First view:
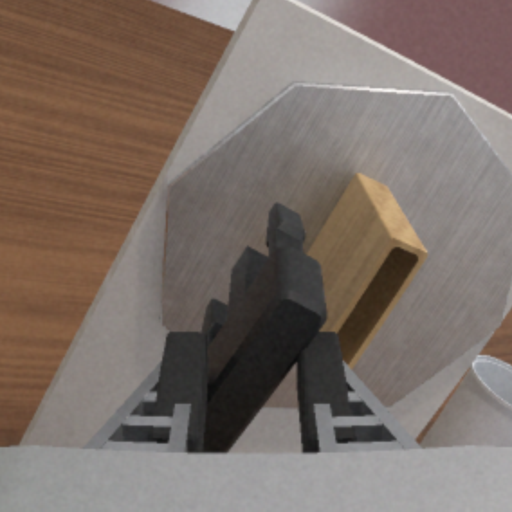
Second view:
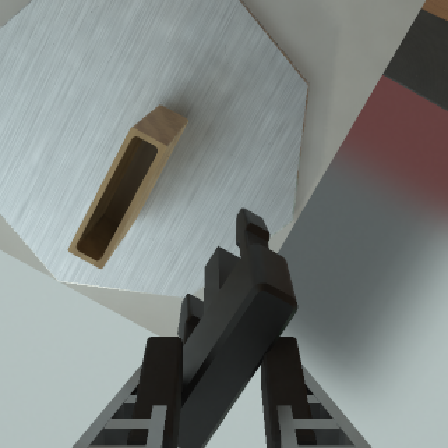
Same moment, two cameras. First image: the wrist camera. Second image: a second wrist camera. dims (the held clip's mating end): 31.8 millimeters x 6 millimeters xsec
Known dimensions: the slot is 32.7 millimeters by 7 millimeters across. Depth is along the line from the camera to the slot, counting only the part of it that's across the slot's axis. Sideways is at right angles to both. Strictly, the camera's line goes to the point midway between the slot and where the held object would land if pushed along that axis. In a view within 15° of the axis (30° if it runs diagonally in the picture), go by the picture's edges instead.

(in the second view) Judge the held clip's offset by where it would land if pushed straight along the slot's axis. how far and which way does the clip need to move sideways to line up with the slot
29 mm left
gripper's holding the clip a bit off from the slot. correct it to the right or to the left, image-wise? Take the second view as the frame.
to the left
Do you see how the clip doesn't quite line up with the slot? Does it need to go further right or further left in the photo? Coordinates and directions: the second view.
It needs to go further left.
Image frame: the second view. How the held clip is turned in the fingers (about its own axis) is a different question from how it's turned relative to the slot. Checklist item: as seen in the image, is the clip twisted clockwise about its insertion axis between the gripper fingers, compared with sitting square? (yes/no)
Yes
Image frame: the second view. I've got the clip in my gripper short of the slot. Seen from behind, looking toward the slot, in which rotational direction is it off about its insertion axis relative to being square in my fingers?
Clockwise
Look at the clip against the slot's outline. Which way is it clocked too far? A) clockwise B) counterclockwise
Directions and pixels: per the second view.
A
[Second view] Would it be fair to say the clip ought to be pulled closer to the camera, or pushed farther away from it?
pulled
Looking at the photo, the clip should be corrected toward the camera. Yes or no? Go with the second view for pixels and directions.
Yes
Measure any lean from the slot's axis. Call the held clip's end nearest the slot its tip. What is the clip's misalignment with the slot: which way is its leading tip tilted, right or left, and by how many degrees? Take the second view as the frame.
Left, 7 degrees
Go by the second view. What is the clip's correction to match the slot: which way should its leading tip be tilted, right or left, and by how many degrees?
Right, 7 degrees
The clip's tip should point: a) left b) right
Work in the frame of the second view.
b
